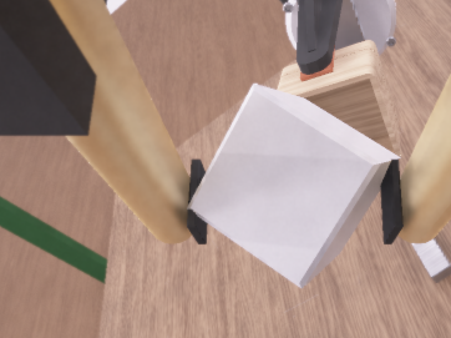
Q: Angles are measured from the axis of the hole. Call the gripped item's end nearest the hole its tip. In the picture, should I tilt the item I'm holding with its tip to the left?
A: Yes
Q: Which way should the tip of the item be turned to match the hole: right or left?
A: Left
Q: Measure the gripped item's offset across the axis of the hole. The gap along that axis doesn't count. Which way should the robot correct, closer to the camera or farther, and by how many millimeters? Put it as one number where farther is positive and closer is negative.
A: +8.7 mm
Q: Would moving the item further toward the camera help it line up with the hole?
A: No
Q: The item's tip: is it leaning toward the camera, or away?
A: away
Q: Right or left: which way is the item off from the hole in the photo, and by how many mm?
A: Left, 3.5 mm
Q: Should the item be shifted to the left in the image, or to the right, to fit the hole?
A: It should be shifted to the right.
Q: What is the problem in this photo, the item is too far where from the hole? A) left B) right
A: A
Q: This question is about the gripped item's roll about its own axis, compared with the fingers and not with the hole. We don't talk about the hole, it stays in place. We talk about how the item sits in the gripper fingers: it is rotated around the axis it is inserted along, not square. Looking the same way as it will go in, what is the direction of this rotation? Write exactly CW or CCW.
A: CW
